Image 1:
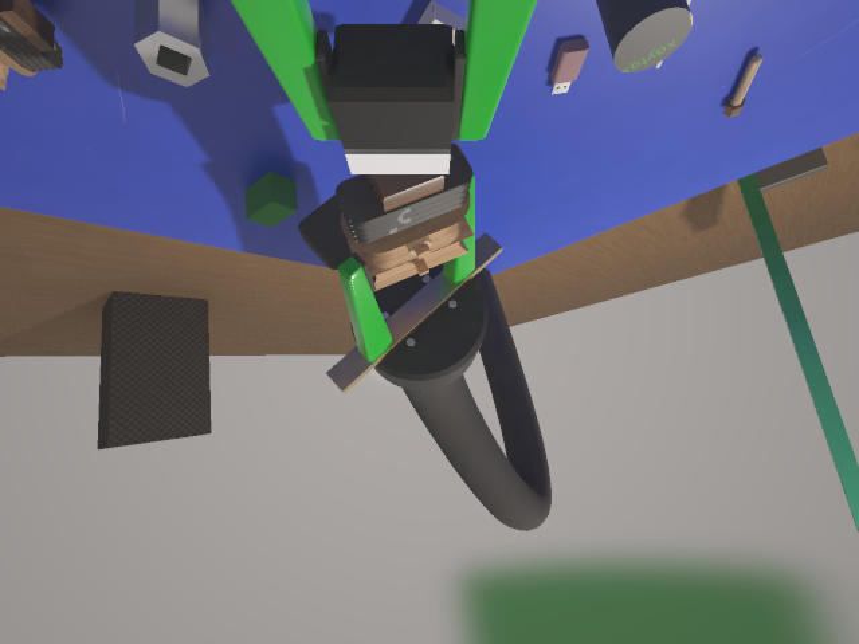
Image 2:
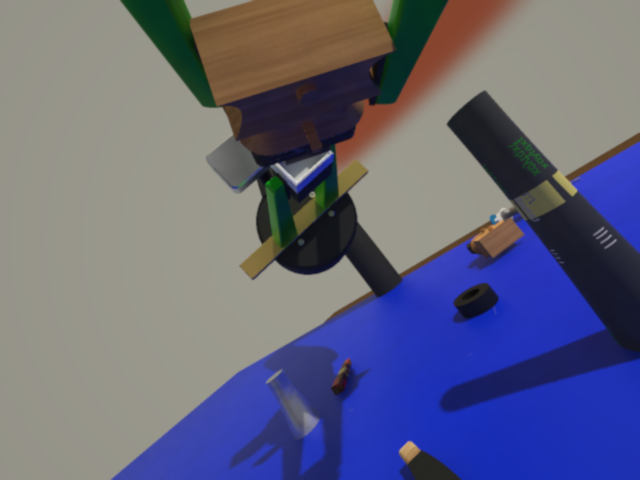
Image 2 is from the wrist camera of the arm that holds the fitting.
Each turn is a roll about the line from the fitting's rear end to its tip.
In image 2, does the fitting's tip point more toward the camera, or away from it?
Away
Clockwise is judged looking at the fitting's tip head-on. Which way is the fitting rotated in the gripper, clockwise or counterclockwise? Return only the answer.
Clockwise
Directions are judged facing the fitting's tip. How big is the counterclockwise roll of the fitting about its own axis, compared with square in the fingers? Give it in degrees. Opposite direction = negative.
-19.2
